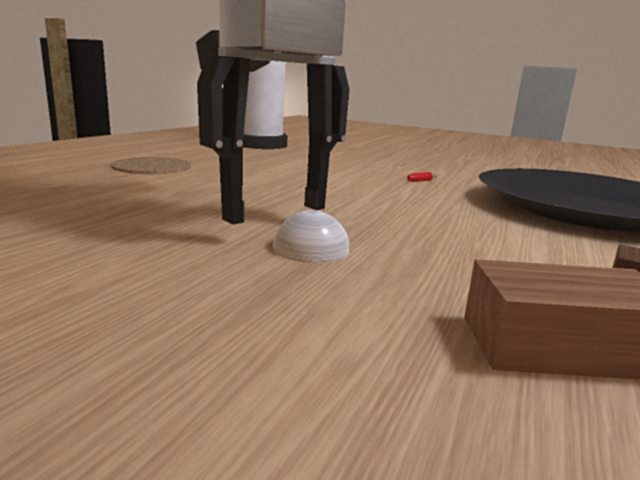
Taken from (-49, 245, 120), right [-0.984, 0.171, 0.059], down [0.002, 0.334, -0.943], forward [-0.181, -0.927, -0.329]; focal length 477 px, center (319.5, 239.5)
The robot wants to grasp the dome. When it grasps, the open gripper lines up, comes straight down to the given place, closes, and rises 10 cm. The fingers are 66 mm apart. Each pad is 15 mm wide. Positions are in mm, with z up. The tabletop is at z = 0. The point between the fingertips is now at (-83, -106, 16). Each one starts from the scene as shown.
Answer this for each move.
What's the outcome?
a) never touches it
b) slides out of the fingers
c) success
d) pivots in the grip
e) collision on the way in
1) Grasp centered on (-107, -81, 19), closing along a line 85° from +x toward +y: b
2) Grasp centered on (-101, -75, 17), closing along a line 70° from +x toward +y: b
